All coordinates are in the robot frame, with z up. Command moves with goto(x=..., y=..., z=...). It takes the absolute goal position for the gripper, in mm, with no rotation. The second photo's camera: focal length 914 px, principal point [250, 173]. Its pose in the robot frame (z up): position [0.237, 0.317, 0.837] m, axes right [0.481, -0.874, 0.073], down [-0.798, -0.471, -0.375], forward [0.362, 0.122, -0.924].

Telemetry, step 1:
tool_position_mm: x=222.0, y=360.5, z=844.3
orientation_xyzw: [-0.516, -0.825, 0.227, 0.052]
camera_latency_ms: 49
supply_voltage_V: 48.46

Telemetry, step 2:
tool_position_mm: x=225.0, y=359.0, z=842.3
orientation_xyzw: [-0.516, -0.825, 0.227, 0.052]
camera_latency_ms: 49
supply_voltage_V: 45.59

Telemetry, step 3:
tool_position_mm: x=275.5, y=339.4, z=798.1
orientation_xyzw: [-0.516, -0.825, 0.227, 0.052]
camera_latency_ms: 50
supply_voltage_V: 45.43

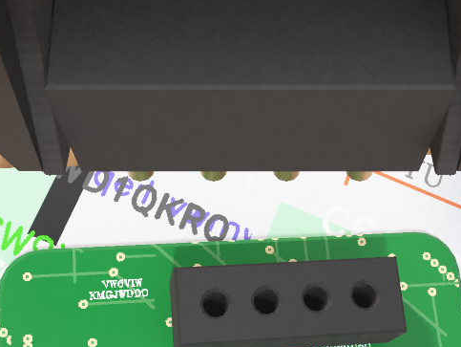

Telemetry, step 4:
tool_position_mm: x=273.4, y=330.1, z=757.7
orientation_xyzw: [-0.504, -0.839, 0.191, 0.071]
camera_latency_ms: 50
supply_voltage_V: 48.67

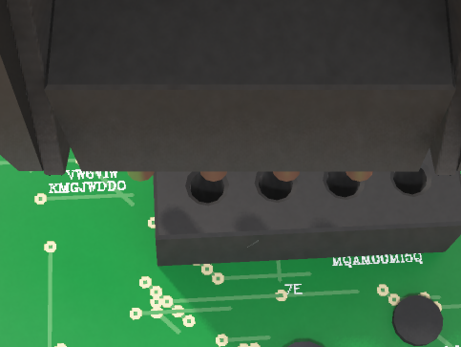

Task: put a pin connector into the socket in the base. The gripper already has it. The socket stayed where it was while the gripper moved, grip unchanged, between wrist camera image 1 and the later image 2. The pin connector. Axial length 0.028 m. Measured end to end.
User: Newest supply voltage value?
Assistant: 48.67 V
